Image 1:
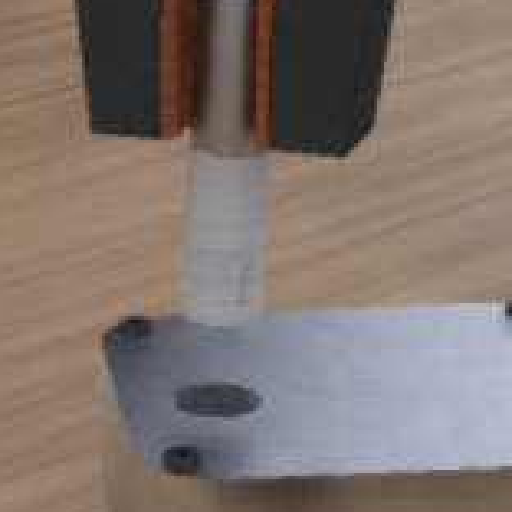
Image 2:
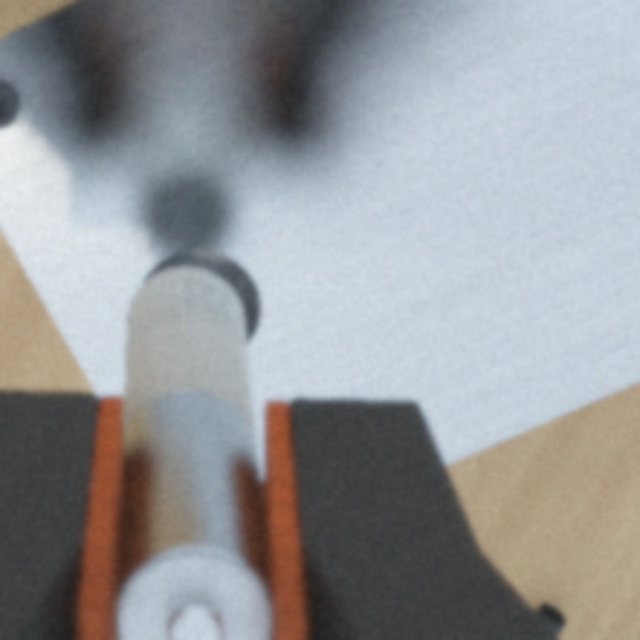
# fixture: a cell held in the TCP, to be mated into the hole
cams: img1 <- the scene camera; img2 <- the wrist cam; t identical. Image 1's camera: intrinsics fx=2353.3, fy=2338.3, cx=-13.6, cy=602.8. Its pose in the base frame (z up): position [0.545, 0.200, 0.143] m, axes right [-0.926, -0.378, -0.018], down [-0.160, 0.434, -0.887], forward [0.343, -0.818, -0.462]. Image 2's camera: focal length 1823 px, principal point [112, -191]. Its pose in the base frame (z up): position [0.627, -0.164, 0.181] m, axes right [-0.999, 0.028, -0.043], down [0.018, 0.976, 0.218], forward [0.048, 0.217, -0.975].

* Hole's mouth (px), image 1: [216, 400]
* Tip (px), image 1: [219, 315]
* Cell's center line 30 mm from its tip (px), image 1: [233, 91]
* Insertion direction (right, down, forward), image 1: [0.02, 0.89, 0.46]
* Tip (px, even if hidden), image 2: [185, 320]
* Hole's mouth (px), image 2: [198, 308]
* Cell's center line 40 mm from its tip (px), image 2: [194, 586]
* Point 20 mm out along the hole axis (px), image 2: [199, 422]
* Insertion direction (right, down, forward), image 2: [0.04, -0.22, 0.98]
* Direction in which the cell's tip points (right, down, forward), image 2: [0.02, -0.17, 0.98]
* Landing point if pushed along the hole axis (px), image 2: [185, 266]
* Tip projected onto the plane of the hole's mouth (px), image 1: [217, 387]
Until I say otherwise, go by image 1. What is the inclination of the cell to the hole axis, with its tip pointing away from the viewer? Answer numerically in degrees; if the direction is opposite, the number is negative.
-2.2
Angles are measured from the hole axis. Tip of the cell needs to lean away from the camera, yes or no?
Yes
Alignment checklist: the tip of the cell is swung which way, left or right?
left
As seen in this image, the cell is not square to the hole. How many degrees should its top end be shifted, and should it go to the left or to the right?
1.8 degrees, to the left
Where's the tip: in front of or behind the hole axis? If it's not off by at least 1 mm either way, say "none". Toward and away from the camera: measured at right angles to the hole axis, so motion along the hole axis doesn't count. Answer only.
Behind
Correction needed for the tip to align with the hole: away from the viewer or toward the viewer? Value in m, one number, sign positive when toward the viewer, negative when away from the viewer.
0.0045
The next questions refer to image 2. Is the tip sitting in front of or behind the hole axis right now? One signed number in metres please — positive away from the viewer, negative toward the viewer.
-0.0043
